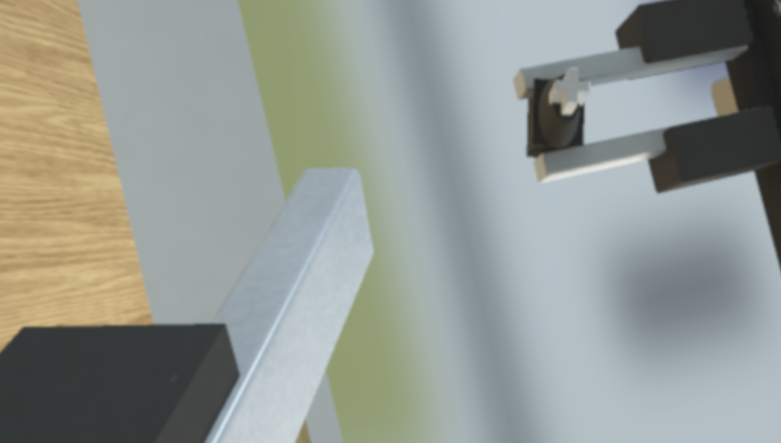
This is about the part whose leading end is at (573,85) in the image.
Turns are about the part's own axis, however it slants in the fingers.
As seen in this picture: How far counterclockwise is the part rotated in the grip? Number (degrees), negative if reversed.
-15
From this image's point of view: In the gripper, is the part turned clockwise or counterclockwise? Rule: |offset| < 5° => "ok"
Clockwise
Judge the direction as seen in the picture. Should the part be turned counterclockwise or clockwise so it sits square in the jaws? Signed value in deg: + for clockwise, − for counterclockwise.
-15
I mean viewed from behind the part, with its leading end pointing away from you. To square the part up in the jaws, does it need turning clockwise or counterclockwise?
Clockwise
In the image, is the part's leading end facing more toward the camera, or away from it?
Toward
